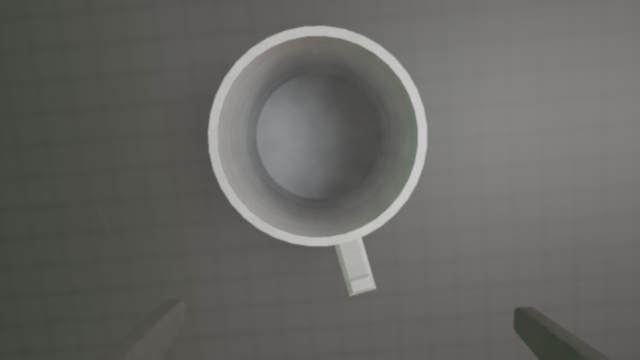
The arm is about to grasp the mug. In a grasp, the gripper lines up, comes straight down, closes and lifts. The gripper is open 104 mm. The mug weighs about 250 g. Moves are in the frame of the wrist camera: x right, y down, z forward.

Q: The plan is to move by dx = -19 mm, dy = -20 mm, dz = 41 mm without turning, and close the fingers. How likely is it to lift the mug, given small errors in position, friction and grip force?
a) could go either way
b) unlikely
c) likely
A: b
